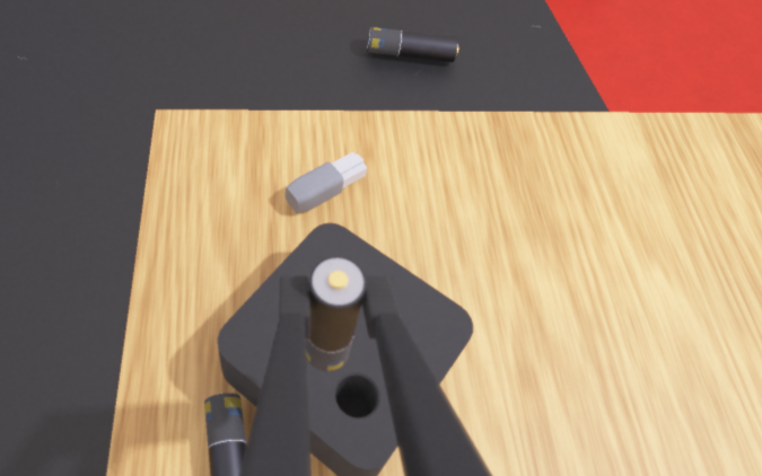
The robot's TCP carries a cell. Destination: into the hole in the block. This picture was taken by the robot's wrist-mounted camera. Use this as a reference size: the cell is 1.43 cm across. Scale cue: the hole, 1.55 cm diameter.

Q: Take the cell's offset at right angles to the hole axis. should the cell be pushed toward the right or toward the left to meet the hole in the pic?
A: toward the right
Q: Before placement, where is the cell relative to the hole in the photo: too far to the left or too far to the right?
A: It's too far to the left.
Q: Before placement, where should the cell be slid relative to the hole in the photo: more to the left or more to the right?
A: It should be slid more to the right.
